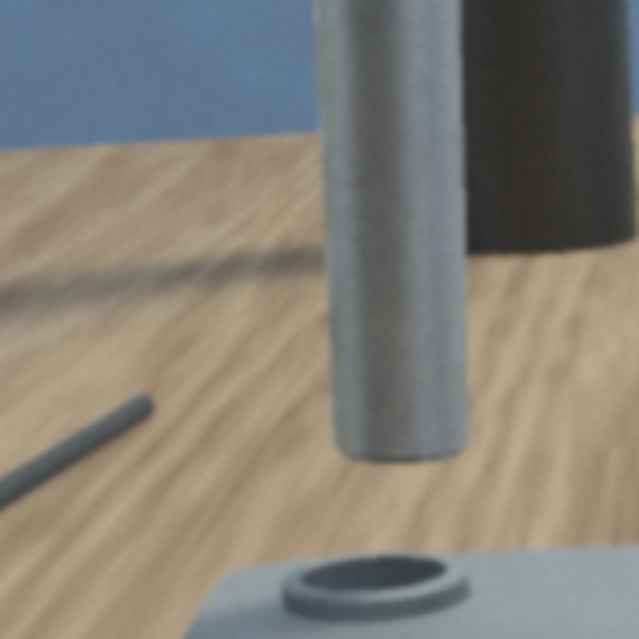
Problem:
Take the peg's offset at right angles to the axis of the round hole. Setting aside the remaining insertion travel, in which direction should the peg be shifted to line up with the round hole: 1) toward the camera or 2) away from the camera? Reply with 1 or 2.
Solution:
1
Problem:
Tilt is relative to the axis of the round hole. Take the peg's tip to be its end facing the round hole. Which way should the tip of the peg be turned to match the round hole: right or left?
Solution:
Right
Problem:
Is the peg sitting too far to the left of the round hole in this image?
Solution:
No
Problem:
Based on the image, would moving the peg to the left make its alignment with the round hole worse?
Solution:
No
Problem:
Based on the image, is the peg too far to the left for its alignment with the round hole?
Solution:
No
